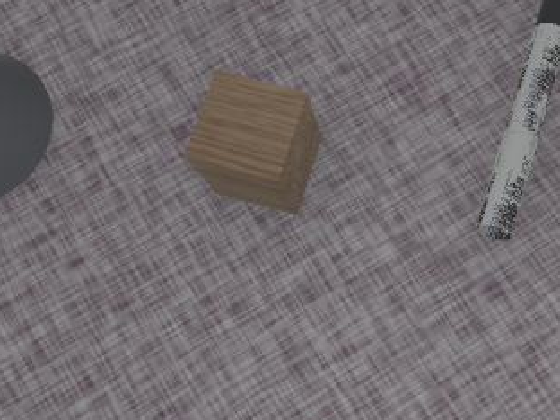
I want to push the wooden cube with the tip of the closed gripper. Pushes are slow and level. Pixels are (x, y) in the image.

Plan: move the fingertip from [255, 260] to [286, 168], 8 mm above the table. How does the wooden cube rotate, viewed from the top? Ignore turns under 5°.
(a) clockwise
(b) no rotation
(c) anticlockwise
c
